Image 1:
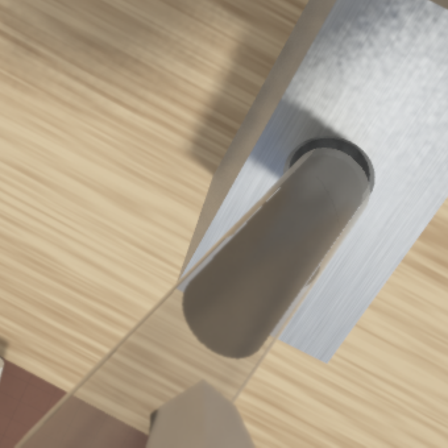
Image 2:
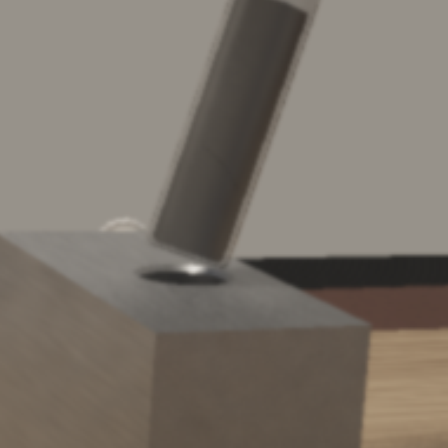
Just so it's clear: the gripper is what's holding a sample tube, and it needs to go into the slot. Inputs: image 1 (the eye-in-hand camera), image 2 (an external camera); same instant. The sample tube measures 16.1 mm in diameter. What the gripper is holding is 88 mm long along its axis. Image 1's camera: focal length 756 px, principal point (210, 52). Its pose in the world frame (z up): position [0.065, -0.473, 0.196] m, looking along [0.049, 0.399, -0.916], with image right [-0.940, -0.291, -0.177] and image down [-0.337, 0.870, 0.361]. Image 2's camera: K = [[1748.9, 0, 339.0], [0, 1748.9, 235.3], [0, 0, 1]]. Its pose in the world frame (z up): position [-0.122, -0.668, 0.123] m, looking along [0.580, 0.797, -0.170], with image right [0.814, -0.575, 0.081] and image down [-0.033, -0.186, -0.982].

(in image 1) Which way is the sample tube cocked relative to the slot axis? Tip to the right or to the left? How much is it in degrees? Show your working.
Tip at (331, 183)
50 mm back along its center line: (221, 318)
If it were straight, that would be at (321, 369)
The difference has a component of 103.6 px to the left
At about 7.07 px/mm, that's 103.6 / 7.07 = 14.7 mm
Its back end leans asin(14.7 / 50) = 17° that way, so its tip points to the right
=> Right, 17°
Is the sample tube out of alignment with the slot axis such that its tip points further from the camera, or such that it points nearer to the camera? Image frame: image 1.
Further
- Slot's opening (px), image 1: (328, 176)
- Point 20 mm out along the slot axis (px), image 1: (325, 232)
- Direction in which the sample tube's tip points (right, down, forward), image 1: [0.46, -0.24, 0.86]
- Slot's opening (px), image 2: (184, 274)
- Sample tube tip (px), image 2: (185, 255)
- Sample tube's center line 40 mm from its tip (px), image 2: (256, 50)
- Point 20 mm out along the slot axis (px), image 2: (191, 167)
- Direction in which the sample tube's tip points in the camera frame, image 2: [-0.33, 0.94, -0.02]
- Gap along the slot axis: 3.8 mm
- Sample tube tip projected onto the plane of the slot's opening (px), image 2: (183, 275)
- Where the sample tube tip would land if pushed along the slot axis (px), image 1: (332, 174)
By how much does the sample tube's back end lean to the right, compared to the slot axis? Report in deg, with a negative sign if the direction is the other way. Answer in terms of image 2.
15
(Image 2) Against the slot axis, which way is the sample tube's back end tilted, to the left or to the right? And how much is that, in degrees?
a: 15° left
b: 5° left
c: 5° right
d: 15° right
d
